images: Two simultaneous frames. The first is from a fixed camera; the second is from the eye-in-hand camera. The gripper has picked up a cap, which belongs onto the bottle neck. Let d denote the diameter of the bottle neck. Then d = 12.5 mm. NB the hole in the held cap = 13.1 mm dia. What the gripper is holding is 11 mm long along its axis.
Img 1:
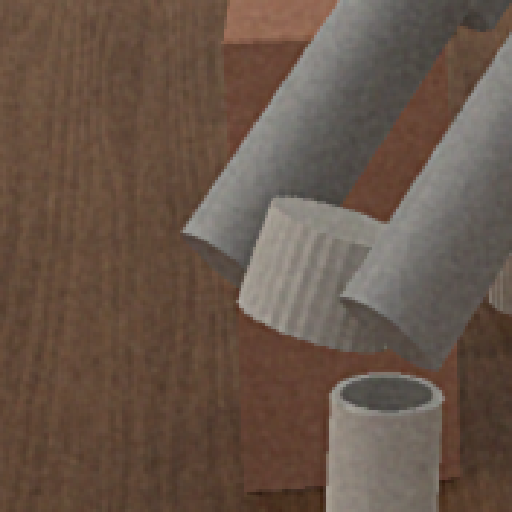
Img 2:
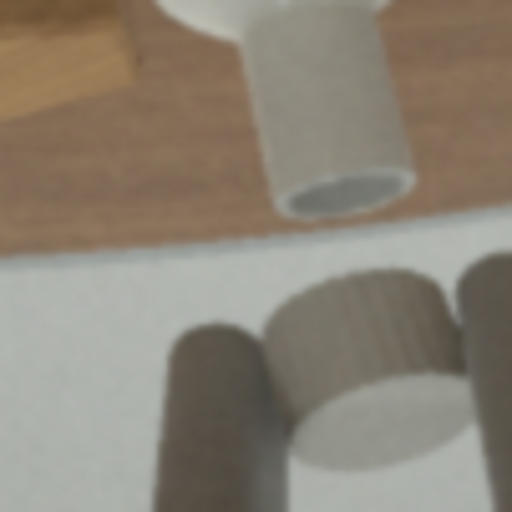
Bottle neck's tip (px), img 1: (386, 393)
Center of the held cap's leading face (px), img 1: (311, 323)
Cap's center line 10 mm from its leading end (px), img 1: (341, 237)
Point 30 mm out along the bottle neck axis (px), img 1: (398, 133)
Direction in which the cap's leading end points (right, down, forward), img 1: [-0.32, 0.95, -0.01]
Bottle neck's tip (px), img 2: (346, 195)
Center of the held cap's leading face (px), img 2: (353, 321)
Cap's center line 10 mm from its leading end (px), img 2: (383, 411)
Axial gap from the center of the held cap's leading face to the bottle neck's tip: 9.3 mm
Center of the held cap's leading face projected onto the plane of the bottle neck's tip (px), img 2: (331, 228)
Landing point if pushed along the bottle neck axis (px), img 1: (308, 405)
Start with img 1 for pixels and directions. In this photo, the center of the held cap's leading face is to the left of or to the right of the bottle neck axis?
Left
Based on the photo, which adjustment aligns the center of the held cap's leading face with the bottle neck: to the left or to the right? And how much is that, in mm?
8.6 mm right
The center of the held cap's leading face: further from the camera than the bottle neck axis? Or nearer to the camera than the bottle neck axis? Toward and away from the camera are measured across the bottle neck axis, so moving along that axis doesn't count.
Nearer
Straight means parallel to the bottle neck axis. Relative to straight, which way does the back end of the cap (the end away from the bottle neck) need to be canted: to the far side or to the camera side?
Camera side
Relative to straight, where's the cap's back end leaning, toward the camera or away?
It's leaning away from the camera.
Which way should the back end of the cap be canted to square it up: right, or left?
It should be canted left.
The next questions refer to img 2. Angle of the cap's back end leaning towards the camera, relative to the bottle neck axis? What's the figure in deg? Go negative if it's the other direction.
17
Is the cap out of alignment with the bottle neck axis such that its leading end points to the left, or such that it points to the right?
Left
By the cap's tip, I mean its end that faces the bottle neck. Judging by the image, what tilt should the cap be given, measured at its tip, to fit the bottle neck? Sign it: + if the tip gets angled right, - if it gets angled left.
4°
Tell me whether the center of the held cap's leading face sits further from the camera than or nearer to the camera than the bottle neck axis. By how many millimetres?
9.1 mm further
